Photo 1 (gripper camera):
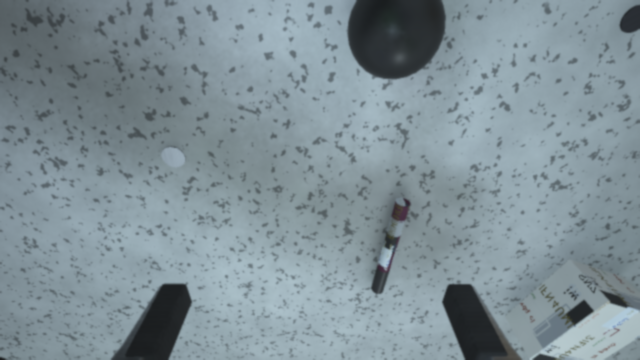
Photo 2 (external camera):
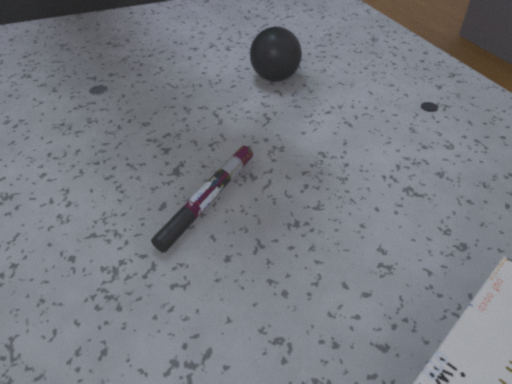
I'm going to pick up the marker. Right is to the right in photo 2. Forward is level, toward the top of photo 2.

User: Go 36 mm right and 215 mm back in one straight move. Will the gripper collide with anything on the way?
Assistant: No.
